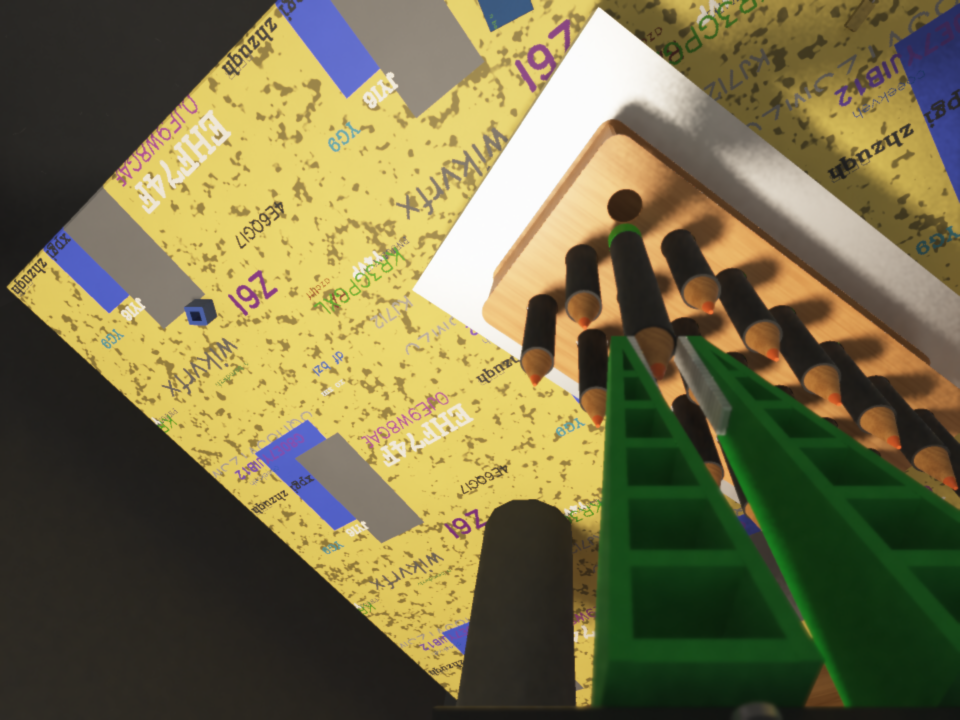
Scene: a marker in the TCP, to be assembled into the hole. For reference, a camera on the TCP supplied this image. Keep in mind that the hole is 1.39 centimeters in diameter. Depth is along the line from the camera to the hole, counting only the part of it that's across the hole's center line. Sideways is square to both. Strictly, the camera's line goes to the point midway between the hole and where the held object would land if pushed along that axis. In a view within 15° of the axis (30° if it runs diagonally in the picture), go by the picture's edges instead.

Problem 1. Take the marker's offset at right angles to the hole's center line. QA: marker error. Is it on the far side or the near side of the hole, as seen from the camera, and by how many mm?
Far side, 10 mm
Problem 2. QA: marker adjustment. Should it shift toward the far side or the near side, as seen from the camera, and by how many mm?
Near side, 10 mm
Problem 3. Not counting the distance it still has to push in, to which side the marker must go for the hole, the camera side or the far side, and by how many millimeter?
To the camera side, 10 mm.
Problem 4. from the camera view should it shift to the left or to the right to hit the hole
to the right
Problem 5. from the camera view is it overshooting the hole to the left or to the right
to the left
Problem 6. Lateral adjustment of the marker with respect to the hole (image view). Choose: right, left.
Right
